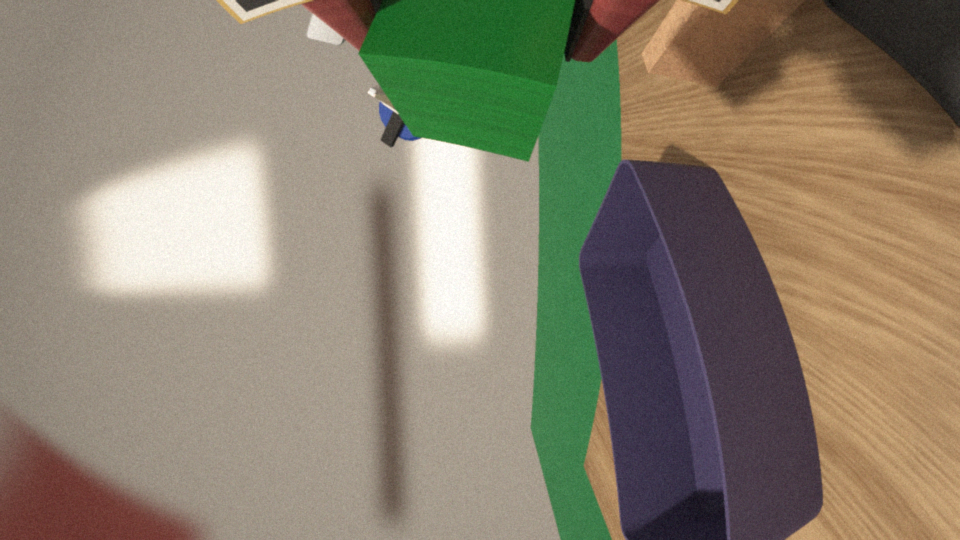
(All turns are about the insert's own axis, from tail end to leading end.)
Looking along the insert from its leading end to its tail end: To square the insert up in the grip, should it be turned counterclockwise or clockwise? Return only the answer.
clockwise
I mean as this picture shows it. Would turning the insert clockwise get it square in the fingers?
no
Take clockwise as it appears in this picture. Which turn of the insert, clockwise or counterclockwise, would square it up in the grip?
counterclockwise
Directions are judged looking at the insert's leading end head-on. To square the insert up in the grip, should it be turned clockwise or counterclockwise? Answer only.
clockwise
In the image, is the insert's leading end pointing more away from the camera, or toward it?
away
